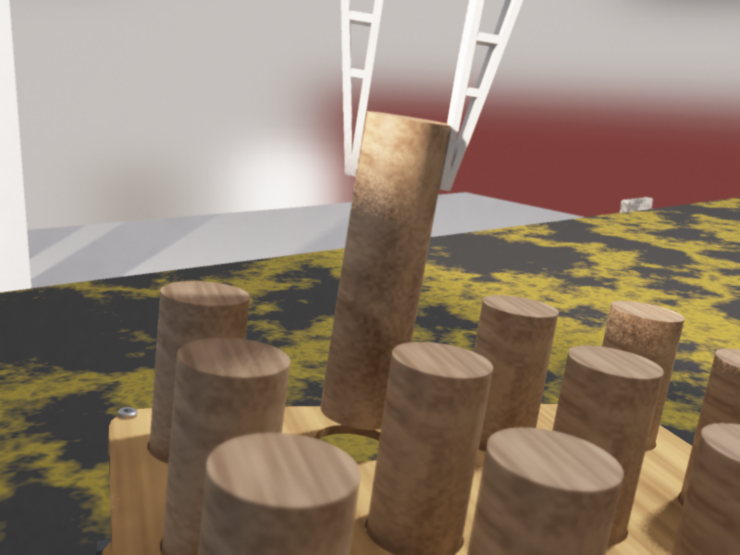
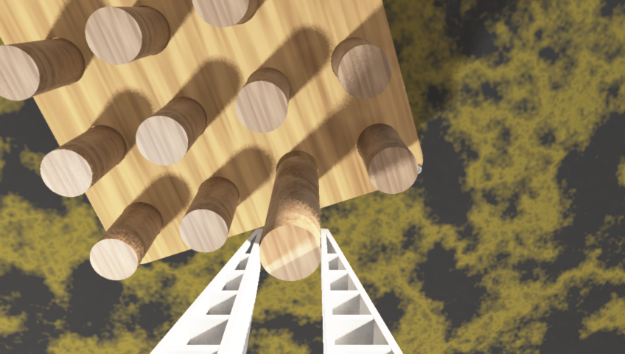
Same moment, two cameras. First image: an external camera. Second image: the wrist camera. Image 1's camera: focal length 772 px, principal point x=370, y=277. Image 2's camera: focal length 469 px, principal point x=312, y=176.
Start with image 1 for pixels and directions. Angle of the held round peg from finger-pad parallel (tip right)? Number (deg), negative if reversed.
0

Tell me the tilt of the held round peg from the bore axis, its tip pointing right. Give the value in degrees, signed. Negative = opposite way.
-1

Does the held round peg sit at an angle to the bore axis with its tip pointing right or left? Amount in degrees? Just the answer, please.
1° left

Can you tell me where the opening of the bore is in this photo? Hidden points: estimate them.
x=354, y=442

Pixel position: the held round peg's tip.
x=359, y=412

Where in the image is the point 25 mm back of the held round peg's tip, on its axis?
x=371, y=336

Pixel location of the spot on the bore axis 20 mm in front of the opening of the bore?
x=363, y=382

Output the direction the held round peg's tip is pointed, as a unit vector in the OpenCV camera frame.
[-0.16, 0.96, 0.24]

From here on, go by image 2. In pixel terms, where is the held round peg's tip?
x=297, y=176

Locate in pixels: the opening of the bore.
x=297, y=170

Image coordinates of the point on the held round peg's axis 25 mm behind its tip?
x=295, y=192

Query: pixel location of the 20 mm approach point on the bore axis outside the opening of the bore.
x=297, y=182

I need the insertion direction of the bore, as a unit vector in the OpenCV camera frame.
[-0.02, -0.34, 0.94]

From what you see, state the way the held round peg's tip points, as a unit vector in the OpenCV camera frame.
[0.00, -0.33, 0.94]

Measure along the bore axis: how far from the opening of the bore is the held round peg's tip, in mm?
10.1 mm

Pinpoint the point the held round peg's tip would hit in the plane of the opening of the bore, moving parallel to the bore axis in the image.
x=297, y=170

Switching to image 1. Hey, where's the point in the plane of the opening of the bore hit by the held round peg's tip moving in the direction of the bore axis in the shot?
x=354, y=442
